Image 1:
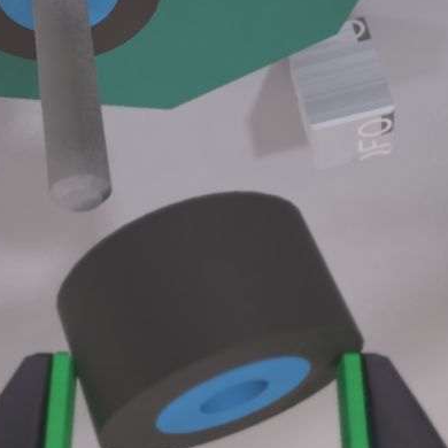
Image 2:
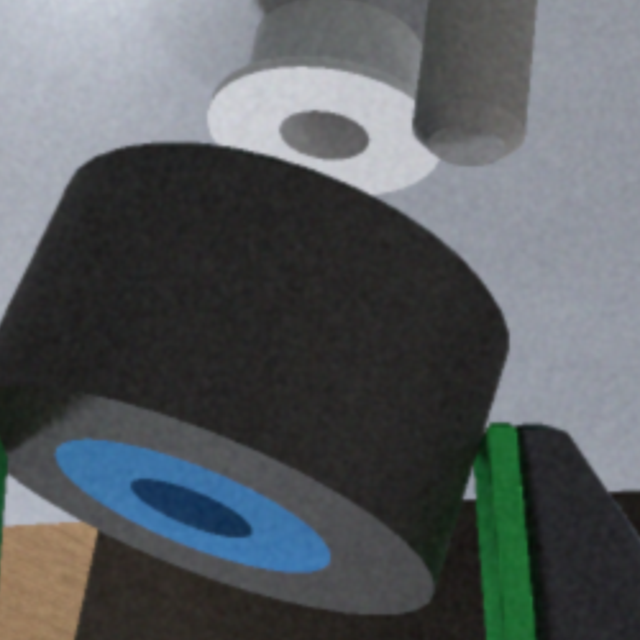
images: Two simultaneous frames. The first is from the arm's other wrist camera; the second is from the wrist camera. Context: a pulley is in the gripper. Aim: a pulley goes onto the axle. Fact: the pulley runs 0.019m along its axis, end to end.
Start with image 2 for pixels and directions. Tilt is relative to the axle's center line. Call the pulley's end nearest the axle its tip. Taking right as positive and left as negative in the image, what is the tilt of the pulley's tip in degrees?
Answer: 10.9°
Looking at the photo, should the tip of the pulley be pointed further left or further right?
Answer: It should be pointed further left.
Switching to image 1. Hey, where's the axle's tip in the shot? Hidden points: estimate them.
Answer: (81, 200)
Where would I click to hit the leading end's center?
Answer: (182, 266)
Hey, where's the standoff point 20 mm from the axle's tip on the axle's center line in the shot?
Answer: (96, 333)
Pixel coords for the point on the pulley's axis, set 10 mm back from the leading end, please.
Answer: (208, 332)
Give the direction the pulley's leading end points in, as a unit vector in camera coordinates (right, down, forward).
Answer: [-0.35, -0.82, 0.45]
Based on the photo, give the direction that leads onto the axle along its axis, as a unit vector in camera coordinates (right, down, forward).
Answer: [-0.17, -0.87, 0.47]
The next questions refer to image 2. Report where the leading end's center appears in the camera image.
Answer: (284, 273)
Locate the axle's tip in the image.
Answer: (466, 146)
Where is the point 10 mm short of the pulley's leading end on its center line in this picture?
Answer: (237, 393)
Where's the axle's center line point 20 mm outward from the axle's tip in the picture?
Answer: (439, 387)
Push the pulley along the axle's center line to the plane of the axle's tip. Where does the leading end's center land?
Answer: (309, 129)
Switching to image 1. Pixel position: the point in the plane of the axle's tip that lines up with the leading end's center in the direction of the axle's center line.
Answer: (168, 186)
